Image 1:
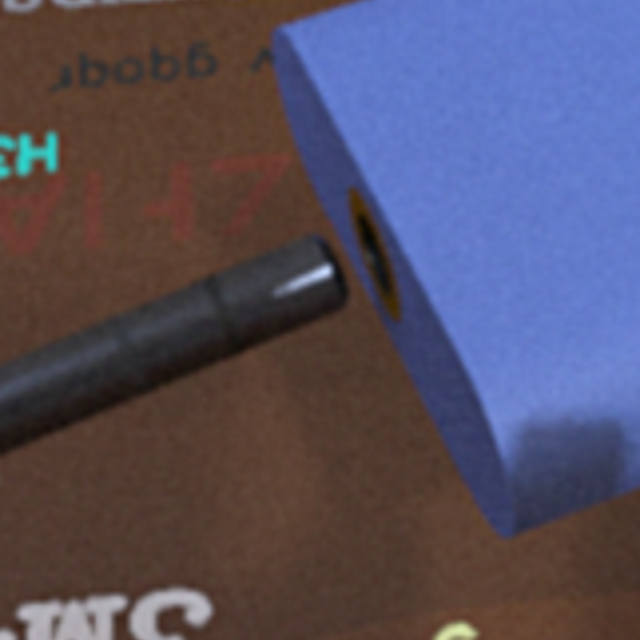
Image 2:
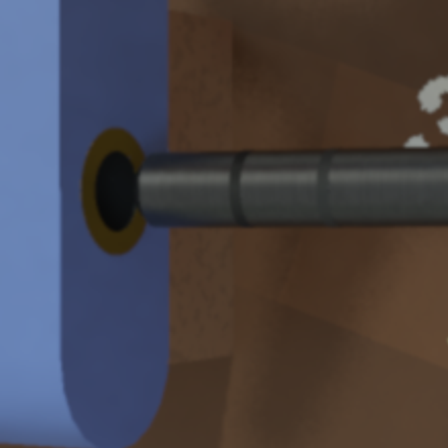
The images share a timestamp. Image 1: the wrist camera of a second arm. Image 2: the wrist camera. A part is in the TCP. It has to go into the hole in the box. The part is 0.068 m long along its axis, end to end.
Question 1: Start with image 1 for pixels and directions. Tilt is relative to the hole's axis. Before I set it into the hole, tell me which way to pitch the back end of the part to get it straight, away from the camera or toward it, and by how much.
Toward the camera by 5°
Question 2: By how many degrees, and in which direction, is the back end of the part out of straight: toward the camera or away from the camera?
5°, away from the camera
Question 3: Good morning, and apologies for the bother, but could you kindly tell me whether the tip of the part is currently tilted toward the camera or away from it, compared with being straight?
Toward
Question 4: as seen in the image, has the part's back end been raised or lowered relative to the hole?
it's been lowered.
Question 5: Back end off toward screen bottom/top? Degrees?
Toward screen bottom, 4°
